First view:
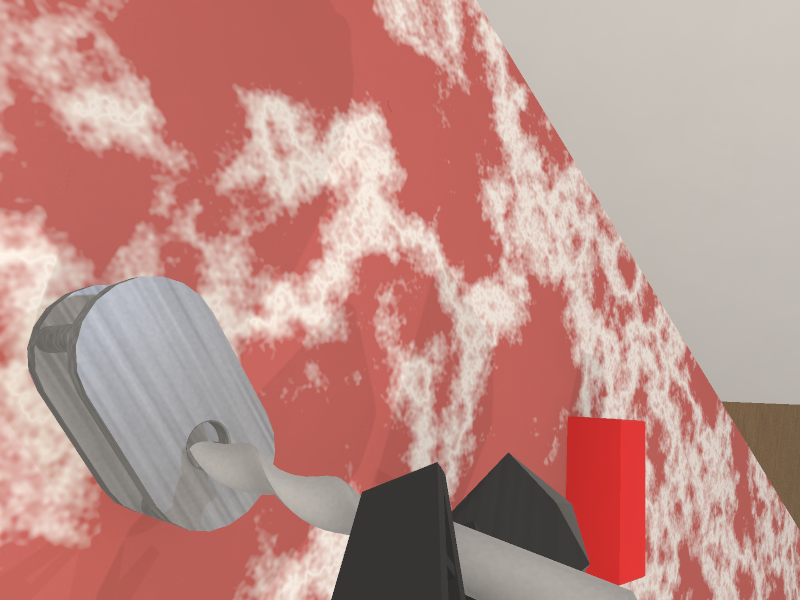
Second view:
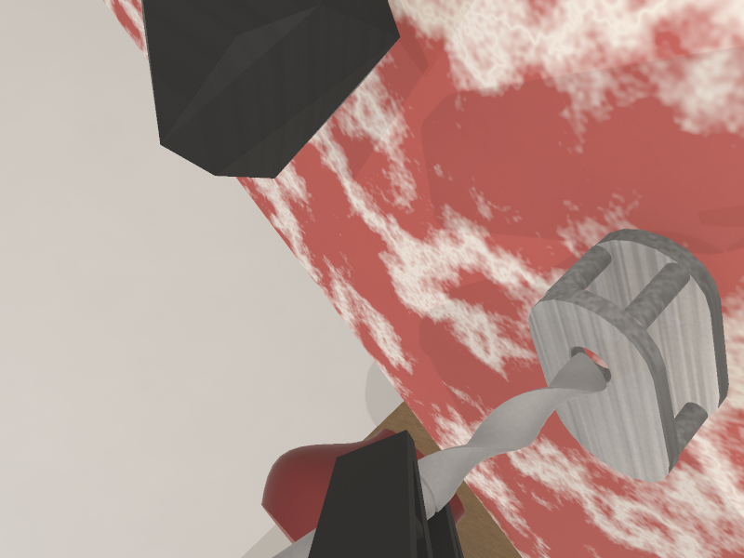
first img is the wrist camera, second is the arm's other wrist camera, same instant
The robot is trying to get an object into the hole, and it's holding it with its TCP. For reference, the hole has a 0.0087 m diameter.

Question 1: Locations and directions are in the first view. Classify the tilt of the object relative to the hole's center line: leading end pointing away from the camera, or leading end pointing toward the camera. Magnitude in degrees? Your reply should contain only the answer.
toward, 12°
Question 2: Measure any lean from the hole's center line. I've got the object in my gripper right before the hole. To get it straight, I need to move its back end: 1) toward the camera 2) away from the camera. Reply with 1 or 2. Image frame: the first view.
1
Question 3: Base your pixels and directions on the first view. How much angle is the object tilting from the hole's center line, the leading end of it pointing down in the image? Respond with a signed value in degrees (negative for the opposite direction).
-9
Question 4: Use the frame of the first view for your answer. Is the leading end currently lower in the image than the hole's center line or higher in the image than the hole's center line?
lower
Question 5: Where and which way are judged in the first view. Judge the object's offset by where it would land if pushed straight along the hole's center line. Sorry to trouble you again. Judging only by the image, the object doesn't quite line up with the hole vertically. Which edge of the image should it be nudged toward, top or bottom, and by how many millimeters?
Top, 1.1 mm
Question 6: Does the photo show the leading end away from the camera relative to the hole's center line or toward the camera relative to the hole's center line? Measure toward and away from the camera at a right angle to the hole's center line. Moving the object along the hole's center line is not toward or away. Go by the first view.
toward
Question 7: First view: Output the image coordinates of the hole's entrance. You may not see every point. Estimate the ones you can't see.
[209, 445]
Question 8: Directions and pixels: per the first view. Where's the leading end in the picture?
[206, 451]
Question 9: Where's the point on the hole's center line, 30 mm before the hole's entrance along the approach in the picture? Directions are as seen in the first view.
[310, 462]
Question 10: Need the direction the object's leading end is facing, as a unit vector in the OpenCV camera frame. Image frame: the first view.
[-0.81, -0.14, 0.56]
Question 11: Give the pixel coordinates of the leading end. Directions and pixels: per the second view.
[592, 370]
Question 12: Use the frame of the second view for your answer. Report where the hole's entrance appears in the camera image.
[589, 365]
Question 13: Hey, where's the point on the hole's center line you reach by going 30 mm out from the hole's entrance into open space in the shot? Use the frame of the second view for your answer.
[489, 475]
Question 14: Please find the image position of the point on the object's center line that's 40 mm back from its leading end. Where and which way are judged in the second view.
[434, 480]
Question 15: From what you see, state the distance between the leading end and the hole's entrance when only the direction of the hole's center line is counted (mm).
1.0 mm
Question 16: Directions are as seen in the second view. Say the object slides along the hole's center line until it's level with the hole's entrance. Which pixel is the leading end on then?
[595, 366]
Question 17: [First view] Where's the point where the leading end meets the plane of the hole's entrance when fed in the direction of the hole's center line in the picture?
[203, 450]
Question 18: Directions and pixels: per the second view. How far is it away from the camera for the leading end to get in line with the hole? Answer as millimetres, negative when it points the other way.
0.9
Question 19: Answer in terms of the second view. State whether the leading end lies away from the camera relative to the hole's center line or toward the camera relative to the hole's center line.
toward
